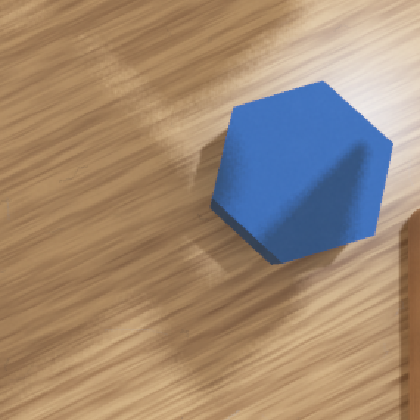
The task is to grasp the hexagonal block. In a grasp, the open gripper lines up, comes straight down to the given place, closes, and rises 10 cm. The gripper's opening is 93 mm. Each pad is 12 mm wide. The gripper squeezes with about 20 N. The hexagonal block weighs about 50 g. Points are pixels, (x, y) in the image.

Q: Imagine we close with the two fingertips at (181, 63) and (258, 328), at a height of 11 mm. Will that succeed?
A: No
